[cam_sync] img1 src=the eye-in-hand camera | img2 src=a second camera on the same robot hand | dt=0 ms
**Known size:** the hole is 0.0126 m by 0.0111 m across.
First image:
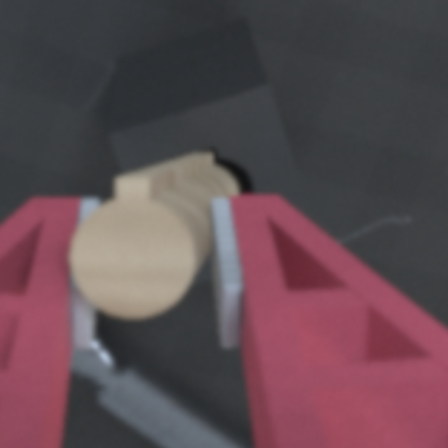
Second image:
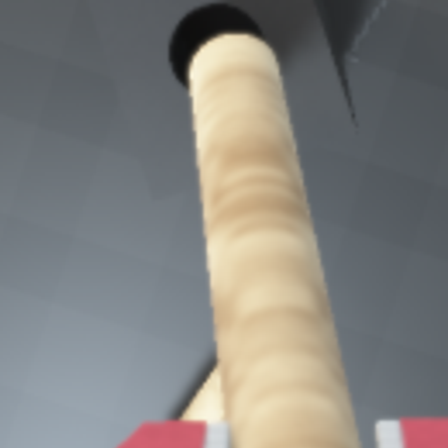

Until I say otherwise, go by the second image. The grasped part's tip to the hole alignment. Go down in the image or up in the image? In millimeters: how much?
Up, 1 mm
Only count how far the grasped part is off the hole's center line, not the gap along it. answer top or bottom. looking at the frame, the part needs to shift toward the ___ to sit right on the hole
top
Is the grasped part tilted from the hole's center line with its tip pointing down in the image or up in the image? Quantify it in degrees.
Up, 19°
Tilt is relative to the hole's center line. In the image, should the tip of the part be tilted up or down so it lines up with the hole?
down
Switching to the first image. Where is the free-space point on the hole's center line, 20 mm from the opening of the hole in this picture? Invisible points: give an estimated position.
[225, 247]
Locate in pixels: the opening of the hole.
[216, 192]
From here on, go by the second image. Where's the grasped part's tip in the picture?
[234, 73]
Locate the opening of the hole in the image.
[217, 52]
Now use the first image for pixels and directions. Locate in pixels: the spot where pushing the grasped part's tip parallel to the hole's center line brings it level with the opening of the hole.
[202, 183]
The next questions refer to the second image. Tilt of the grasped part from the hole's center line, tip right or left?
Left
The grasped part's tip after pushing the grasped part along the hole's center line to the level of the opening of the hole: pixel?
[236, 65]
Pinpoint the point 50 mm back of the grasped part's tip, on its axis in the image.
[283, 385]
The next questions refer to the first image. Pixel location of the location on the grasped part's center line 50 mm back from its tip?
[170, 225]
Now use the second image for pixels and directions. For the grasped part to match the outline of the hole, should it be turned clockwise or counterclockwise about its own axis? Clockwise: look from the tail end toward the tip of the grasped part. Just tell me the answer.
Counterclockwise
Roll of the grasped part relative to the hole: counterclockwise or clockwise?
Clockwise
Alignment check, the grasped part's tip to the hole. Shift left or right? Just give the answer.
Left
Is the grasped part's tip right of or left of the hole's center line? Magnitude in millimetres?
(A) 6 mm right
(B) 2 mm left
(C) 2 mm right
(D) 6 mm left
C
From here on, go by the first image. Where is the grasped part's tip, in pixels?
[204, 197]
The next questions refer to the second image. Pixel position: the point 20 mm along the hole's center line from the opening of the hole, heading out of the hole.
[207, 84]
